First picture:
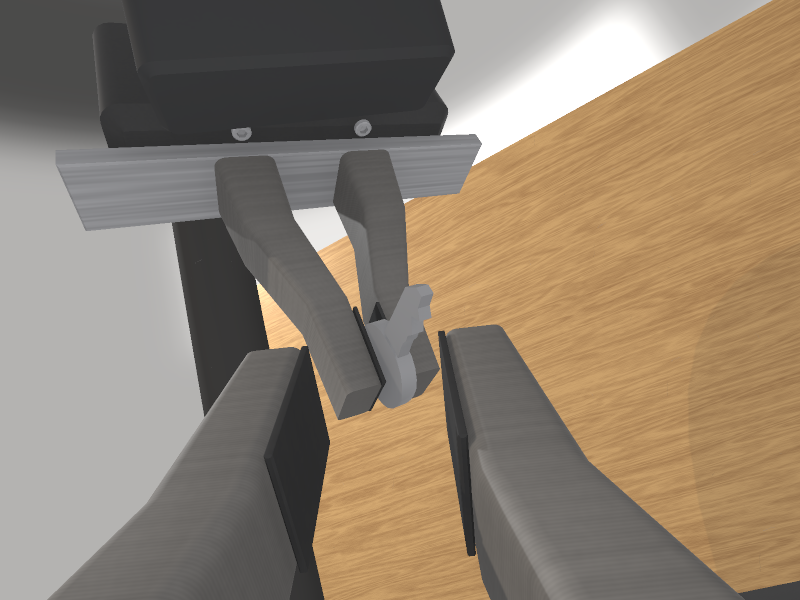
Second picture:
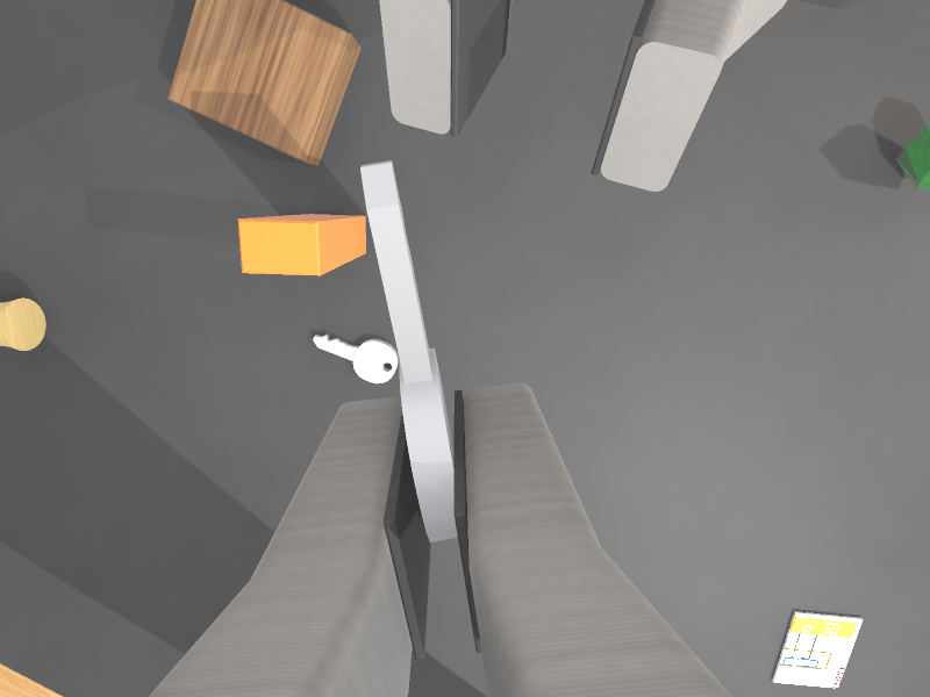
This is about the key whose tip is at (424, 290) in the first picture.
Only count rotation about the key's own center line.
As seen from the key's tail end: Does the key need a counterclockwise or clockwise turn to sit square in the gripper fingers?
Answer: counterclockwise
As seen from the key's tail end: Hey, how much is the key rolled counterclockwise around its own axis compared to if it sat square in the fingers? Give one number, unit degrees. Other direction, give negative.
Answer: -5
